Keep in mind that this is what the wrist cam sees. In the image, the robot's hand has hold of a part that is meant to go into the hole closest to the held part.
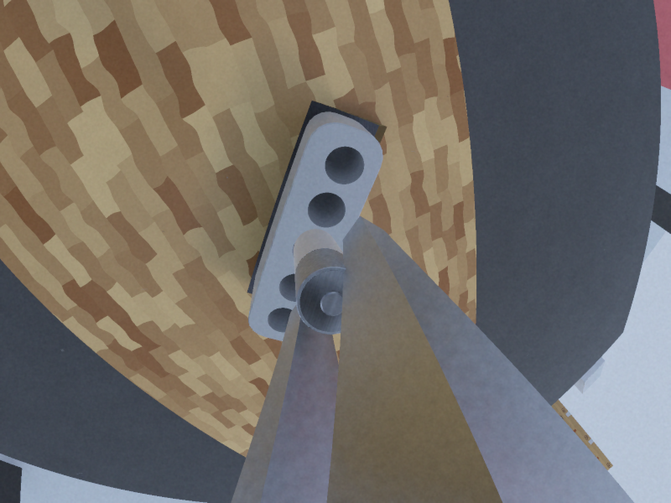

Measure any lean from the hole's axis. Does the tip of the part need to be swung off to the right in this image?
Yes.
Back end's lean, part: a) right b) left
a
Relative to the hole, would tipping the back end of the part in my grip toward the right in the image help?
No
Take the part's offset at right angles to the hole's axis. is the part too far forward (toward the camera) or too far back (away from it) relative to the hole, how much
too far back, 2.9 mm
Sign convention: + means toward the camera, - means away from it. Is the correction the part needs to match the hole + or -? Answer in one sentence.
The correction is +.
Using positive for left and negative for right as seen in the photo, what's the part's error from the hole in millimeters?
+5.9 mm
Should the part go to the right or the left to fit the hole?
It should go to the right.
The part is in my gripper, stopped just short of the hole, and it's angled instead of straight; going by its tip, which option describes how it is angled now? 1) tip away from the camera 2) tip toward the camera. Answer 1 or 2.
1
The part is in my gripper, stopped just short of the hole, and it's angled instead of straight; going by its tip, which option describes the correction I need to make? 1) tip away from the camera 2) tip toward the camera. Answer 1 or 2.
2
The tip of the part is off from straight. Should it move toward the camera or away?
toward
